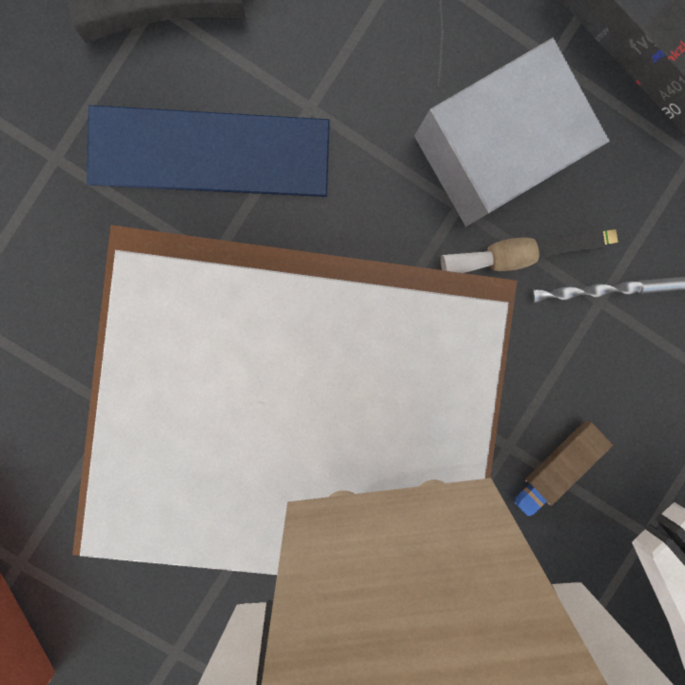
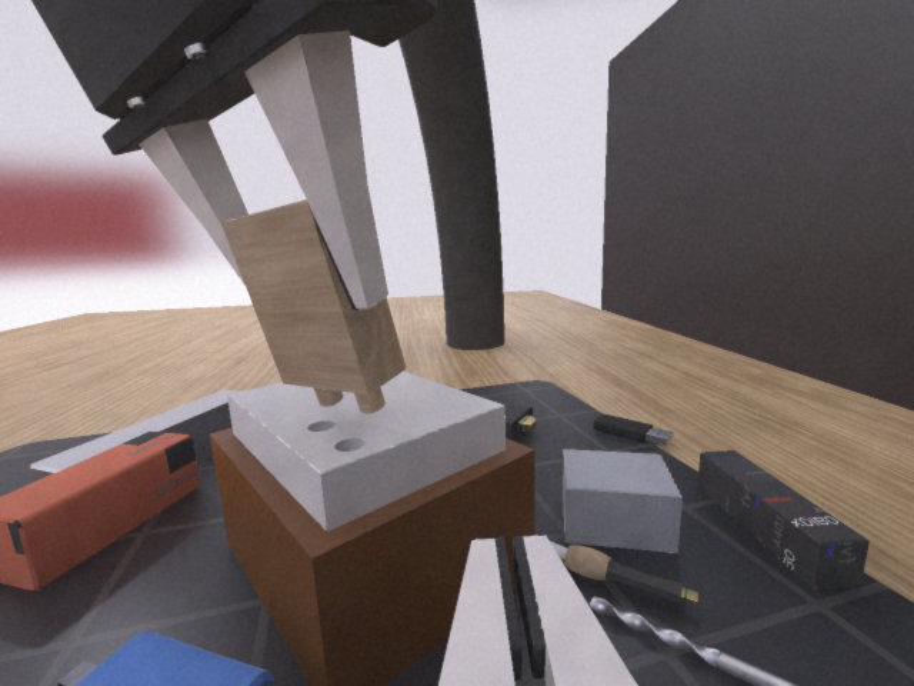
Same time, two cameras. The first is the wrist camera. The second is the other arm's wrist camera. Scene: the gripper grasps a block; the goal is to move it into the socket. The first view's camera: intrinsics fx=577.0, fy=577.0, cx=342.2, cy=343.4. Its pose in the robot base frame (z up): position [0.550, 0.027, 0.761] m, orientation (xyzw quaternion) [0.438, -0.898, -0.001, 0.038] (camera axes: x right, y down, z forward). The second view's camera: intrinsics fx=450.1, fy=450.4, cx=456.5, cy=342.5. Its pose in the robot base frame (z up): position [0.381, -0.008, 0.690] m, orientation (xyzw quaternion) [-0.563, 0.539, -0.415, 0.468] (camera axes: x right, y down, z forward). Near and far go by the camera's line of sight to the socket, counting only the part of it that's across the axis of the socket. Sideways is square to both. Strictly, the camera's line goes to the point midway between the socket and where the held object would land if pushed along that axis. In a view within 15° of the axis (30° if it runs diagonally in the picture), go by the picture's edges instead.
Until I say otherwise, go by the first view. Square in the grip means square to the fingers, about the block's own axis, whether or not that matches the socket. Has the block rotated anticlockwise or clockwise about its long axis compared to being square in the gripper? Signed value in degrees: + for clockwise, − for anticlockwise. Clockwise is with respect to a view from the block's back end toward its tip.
-3
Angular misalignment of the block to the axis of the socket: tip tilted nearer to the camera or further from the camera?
Nearer
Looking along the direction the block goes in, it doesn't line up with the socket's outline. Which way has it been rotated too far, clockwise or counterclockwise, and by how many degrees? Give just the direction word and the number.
counterclockwise 15
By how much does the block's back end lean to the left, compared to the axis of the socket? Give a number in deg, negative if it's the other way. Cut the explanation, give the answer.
8
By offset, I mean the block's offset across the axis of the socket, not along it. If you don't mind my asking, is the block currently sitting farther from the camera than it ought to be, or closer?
closer
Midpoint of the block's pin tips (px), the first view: (388,500)
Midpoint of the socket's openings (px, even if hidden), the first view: (394,528)
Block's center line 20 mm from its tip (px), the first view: (399,558)
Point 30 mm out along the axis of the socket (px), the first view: (421,591)
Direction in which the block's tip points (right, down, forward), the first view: [-0.02, -0.25, 0.97]
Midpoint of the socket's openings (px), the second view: (334,434)
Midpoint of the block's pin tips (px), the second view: (351,404)
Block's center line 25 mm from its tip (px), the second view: (326,329)
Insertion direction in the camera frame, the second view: [0.04, 0.98, 0.22]
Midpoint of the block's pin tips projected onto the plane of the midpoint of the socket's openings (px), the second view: (353,424)
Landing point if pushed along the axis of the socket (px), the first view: (383,491)
